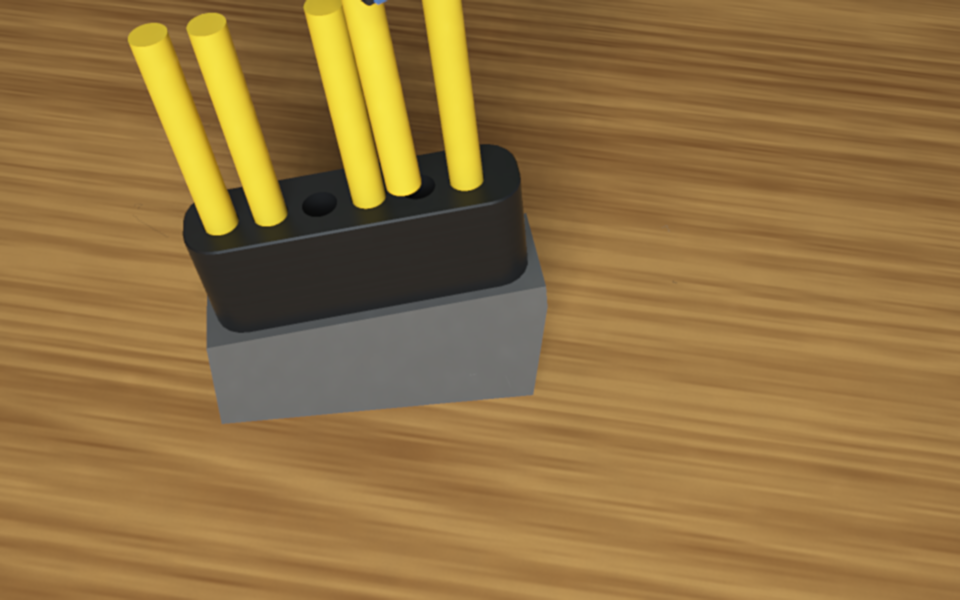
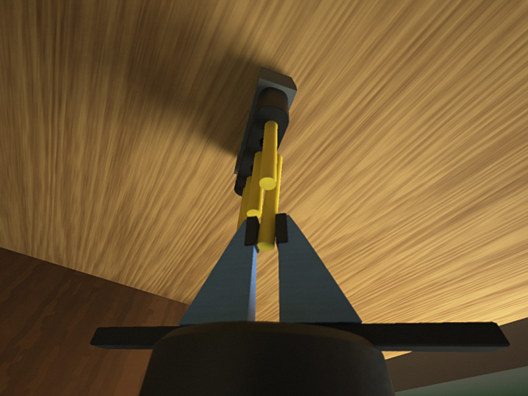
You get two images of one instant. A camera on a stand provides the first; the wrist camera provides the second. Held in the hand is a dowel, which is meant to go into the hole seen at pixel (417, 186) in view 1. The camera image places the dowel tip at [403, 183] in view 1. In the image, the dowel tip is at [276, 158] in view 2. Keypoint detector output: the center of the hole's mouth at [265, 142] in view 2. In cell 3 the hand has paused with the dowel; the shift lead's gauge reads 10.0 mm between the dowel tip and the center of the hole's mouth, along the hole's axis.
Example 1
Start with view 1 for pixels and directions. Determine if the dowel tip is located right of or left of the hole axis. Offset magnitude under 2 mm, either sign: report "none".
left
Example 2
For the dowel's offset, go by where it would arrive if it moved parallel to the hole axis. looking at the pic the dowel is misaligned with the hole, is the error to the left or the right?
to the left
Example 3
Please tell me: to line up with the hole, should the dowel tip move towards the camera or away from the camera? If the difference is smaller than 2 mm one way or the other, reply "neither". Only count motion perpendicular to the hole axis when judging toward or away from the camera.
away
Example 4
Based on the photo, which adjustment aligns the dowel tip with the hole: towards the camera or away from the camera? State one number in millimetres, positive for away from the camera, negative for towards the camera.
+9.0
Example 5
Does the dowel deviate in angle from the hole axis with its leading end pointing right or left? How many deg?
1° right
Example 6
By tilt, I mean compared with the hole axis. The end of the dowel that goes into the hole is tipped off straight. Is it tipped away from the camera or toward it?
toward
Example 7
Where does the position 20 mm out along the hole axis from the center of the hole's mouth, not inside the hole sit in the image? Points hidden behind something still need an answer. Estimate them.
[405, 122]
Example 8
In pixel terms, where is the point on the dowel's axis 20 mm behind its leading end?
[387, 112]
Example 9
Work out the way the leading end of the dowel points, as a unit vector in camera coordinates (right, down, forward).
[0.13, 0.68, 0.72]
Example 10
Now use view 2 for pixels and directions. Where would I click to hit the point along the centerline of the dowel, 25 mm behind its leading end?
[273, 184]
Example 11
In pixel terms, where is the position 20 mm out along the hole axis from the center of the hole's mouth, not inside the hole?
[263, 160]
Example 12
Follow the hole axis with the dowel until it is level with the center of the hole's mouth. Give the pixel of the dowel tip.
[276, 149]
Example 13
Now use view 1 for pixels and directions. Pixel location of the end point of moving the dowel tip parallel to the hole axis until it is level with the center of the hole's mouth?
[410, 214]
